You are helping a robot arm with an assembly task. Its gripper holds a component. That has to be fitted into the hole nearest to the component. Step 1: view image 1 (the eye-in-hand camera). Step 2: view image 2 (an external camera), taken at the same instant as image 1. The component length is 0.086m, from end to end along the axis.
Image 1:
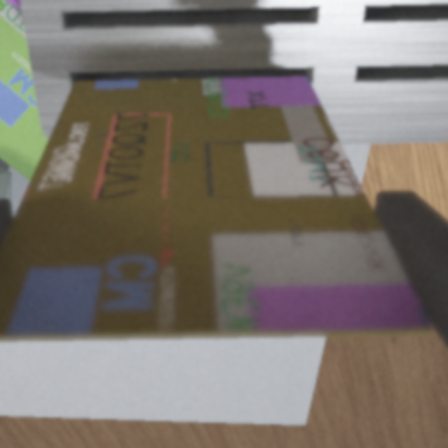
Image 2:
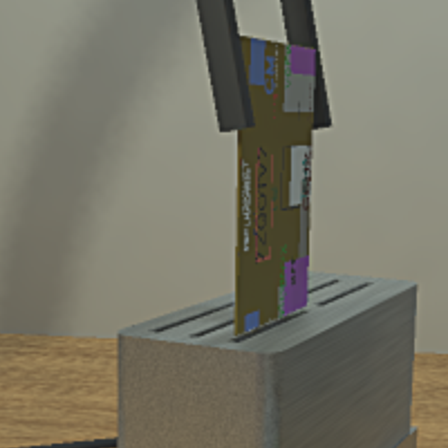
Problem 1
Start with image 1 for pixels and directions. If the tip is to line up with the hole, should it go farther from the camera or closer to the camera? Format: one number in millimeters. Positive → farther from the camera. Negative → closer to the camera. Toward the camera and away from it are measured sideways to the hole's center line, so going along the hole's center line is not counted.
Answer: 0

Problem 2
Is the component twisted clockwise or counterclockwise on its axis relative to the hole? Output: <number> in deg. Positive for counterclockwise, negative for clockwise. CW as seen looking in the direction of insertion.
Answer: 0
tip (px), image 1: [191, 80]
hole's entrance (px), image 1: [191, 77]
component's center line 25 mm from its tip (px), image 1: [191, 124]
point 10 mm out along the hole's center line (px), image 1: [191, 93]
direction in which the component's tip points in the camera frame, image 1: [0.00, -0.55, 0.83]
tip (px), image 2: [273, 319]
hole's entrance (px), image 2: [273, 324]
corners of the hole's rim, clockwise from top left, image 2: [228, 341], [302, 309], [311, 310], [238, 342]
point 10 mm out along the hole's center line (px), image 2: [273, 293]
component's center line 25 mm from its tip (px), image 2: [275, 241]
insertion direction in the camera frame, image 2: [-0.03, 0.98, 0.17]
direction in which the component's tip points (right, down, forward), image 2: [-0.03, 0.98, 0.17]
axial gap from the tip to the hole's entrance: 2 mm
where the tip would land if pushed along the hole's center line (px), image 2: [273, 324]
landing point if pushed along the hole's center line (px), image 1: [190, 78]
